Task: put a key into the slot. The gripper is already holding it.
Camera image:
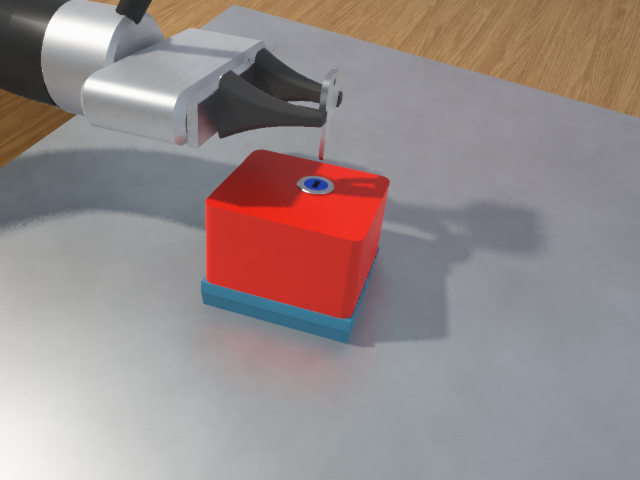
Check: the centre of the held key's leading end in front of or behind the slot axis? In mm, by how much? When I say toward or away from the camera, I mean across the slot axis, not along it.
Behind, 9.9 mm
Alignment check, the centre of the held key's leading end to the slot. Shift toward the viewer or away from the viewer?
Toward
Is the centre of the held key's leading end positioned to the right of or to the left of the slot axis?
Right
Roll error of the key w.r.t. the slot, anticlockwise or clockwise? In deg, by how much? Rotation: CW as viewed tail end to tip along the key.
Unclear from this view: somewhere between 17 degrees clockwise and 16 degrees anticlockwise. I'd look again from closer, or from another side.
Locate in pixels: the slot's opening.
(316, 184)
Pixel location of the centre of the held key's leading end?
(322, 159)
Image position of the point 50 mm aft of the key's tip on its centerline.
(332, 73)
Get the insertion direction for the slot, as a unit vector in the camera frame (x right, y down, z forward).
[-0.10, 0.83, 0.55]
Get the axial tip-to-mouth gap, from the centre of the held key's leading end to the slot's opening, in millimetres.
11.3 mm
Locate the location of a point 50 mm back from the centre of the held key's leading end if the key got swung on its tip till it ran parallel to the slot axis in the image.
(331, 73)
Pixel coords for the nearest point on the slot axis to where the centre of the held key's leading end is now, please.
(318, 166)
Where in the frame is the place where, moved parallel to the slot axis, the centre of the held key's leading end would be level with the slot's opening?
(320, 176)
